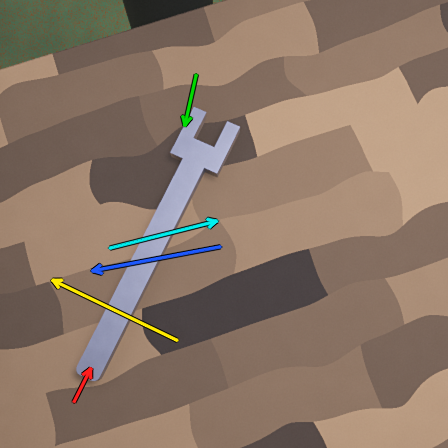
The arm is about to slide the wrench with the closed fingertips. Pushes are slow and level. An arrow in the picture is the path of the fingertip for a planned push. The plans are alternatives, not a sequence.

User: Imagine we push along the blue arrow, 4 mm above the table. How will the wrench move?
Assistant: It slides, and turns clockwise by about 25° (seen from above).

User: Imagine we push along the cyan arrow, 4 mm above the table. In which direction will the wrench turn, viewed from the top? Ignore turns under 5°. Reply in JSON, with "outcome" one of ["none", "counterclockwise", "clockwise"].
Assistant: {"outcome": "counterclockwise"}
